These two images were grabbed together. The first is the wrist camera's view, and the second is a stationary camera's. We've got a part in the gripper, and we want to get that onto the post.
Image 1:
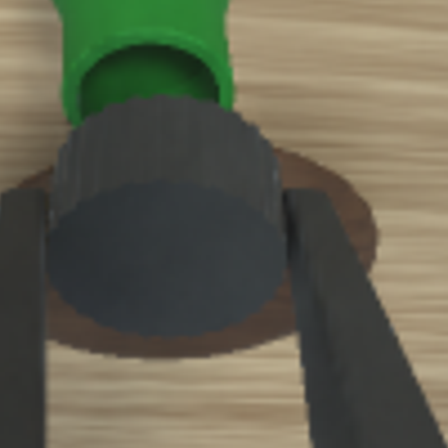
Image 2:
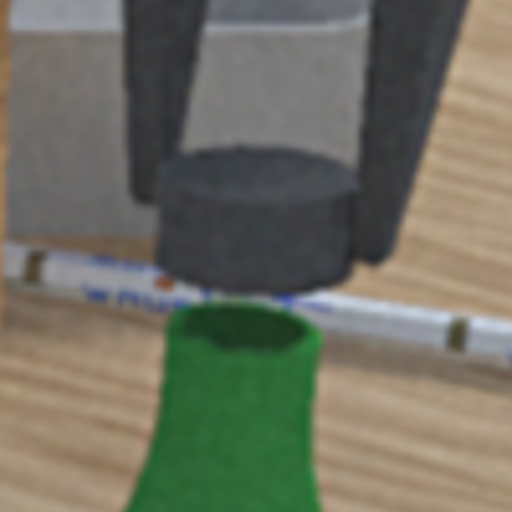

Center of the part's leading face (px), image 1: [167, 180]
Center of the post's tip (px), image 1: [148, 99]
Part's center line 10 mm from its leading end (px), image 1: [165, 240]
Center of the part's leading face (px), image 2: [254, 267]
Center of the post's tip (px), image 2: [244, 326]
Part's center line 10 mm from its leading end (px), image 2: [257, 200]
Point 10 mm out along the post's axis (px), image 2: [250, 260]
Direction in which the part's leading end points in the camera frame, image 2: [-0.03, 0.98, 0.22]
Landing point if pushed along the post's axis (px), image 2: [247, 337]
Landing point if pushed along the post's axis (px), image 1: [163, 123]
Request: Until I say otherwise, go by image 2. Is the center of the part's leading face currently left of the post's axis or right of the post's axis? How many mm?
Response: 0.7 mm right
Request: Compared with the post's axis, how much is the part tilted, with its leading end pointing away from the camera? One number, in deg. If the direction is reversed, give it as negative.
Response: -1
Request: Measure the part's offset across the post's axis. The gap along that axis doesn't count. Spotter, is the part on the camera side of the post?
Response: Yes
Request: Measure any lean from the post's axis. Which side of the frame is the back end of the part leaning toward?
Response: Left
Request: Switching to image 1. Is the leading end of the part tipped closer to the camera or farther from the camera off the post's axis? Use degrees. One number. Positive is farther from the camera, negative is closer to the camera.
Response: 1
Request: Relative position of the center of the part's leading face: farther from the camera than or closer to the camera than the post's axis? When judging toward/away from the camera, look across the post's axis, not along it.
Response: Farther
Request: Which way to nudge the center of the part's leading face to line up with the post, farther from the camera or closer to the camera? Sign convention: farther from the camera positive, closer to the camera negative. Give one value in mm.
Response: -4.3
